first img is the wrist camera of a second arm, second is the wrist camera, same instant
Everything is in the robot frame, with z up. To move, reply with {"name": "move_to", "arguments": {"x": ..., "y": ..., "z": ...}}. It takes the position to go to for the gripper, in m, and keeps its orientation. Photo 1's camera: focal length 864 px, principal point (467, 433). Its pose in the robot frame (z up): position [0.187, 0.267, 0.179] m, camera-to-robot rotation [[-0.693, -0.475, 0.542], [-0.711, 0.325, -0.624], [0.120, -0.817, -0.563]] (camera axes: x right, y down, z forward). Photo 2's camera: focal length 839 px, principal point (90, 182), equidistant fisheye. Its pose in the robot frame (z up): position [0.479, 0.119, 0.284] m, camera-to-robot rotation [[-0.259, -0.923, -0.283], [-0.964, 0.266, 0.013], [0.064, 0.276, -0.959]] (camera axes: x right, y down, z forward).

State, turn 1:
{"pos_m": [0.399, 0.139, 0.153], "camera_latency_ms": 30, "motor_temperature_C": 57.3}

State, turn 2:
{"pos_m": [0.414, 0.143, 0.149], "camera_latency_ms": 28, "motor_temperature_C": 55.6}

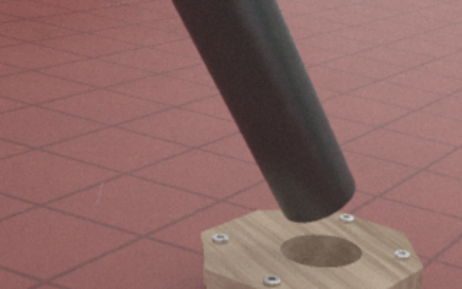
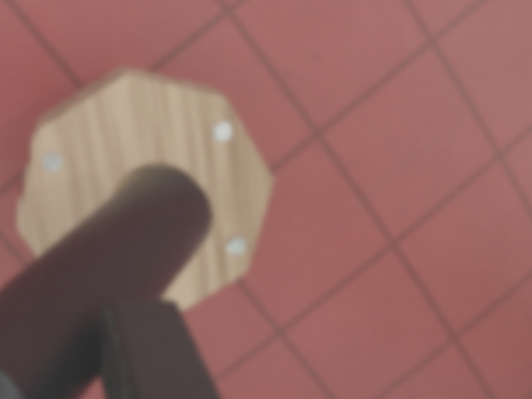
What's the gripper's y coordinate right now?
0.143
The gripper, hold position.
{"name": "move_to", "arguments": {"x": 0.414, "y": 0.143, "z": 0.149}}
